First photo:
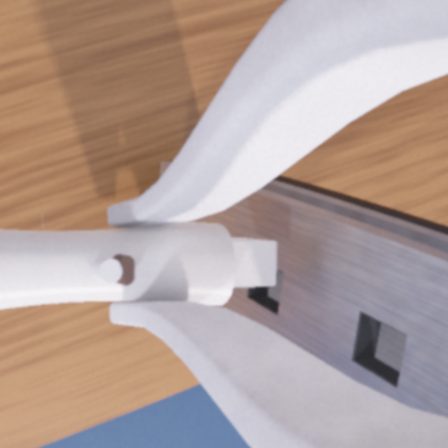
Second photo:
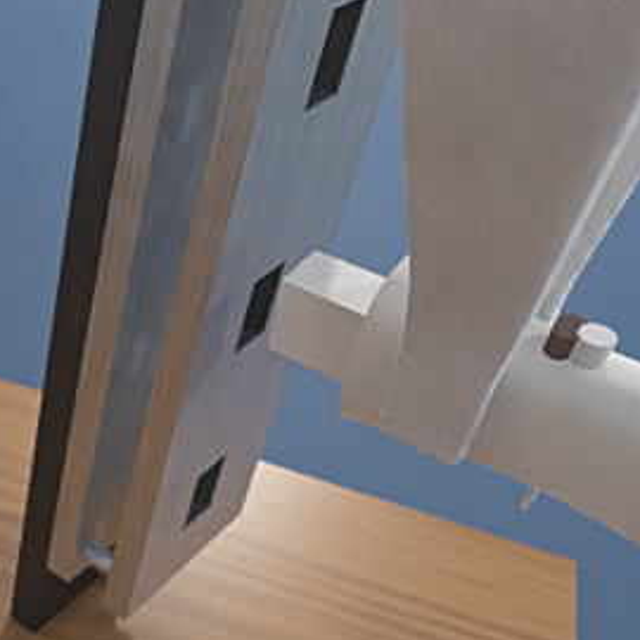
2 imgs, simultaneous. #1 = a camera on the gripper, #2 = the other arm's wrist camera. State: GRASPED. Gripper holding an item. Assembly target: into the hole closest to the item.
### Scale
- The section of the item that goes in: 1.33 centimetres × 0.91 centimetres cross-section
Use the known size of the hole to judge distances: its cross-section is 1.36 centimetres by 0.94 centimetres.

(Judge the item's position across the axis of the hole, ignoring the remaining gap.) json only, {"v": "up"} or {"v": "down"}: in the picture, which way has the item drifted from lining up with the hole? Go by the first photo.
{"v": "up"}
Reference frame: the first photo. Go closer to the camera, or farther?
Farther.
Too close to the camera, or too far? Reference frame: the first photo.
Too close.
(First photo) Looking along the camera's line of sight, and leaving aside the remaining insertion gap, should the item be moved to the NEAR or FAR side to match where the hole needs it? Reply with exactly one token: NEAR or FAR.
FAR
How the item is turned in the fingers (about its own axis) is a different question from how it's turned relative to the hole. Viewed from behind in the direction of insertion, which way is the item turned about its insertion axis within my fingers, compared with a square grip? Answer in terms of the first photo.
Clockwise
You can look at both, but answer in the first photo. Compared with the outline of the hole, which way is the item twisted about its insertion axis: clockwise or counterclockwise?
It's twisted counterclockwise.
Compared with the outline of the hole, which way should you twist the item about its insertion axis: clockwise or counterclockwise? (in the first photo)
Twist it clockwise.
